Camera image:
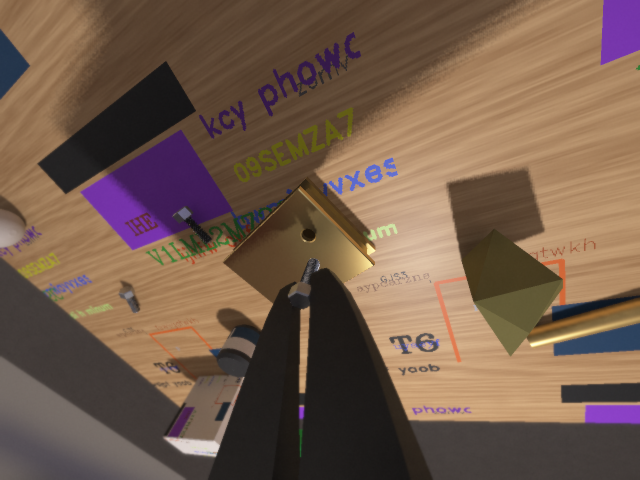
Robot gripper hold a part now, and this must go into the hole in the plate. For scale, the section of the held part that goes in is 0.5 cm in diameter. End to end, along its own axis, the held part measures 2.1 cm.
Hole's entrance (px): x=308, y=235
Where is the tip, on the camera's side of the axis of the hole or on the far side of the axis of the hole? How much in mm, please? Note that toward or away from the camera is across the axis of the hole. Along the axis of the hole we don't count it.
3.1 mm to the far side
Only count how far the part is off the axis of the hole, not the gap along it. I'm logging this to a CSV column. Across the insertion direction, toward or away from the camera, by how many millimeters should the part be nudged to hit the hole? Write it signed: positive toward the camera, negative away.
3.1
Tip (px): x=314, y=262
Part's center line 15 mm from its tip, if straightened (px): x=304, y=287
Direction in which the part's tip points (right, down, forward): [0.21, -0.56, 0.80]
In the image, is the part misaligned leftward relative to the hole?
No
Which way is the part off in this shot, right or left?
It's off to the right.
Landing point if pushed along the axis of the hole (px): x=319, y=247
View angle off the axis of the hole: 35°
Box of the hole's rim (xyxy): [301, 229, 314, 241]
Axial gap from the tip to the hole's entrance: 11.3 mm
